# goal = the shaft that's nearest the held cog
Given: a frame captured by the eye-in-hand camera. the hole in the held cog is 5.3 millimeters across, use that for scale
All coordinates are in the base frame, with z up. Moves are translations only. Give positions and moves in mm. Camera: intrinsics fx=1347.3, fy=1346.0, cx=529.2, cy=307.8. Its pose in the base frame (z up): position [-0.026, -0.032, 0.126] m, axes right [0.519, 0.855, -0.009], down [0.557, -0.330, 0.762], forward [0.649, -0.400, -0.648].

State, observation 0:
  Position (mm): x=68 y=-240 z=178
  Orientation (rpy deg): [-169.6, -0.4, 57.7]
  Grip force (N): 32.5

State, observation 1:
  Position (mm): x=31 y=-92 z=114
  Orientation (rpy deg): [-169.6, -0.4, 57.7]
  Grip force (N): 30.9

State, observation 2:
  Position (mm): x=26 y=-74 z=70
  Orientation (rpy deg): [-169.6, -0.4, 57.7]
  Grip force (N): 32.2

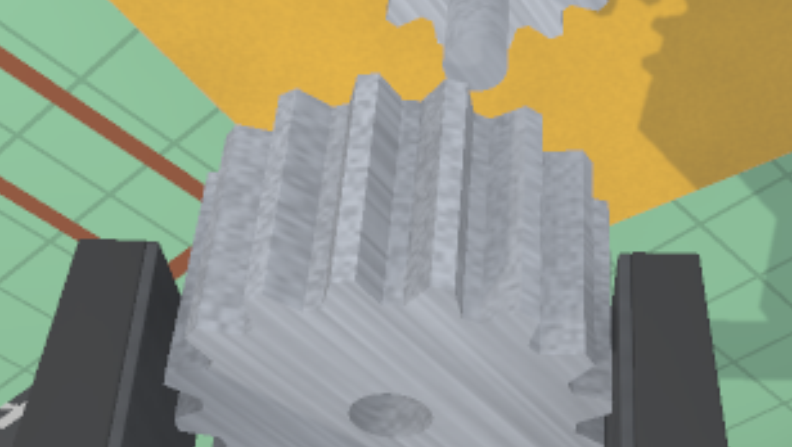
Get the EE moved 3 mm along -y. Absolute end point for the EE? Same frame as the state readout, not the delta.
x=26 y=-77 z=70
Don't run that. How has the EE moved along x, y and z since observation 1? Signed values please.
x=-5 y=18 z=-44
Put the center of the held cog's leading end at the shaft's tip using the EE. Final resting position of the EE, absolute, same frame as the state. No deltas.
x=28 y=-71 z=53
